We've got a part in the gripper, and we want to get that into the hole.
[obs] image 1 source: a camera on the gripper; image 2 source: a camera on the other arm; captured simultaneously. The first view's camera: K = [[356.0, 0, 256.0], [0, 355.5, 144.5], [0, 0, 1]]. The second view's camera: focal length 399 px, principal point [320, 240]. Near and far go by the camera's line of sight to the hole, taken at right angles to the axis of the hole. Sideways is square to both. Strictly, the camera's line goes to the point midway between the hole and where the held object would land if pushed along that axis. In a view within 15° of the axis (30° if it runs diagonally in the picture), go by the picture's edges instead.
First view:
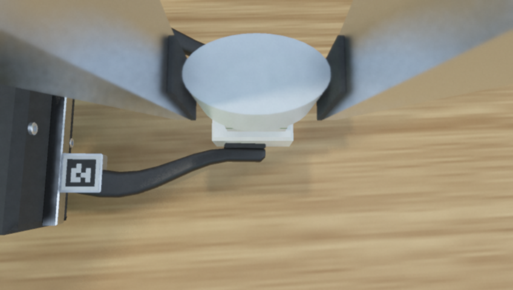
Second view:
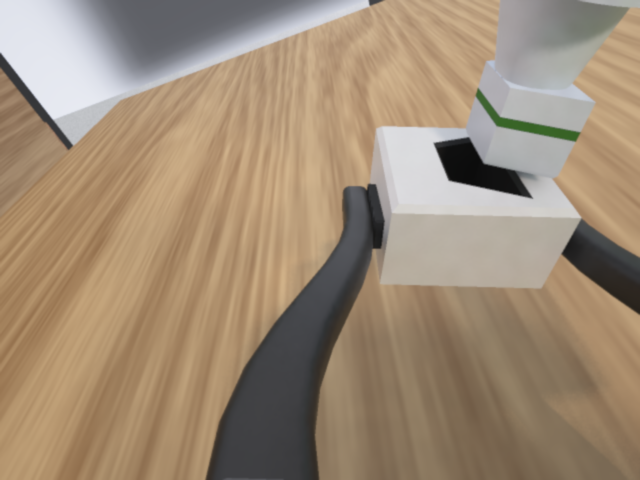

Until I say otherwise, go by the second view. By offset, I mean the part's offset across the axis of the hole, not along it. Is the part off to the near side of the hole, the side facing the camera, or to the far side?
far
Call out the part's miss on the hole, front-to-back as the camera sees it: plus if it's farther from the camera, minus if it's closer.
+3.9 mm
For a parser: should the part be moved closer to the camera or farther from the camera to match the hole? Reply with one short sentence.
It should be moved closer to the camera.
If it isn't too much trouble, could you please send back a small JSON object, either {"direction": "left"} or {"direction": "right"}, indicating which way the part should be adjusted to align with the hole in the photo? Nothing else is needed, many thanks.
{"direction": "left"}
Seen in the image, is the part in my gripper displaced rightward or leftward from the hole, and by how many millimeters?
Rightward, 4.8 mm
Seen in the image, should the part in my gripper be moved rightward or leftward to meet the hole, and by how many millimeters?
Leftward, 4.8 mm
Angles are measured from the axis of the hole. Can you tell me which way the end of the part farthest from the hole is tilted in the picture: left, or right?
Right
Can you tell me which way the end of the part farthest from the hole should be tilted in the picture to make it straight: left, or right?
Left
